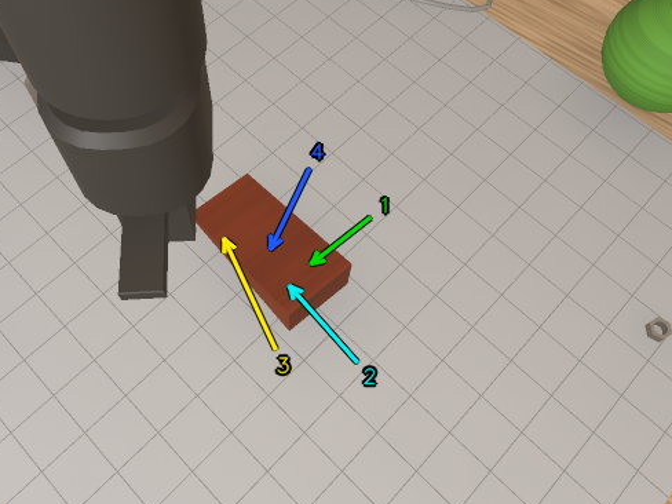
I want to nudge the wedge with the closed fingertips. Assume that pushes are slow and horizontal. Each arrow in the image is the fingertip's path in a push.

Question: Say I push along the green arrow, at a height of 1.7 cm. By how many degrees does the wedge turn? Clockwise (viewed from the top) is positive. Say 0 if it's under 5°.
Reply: 25
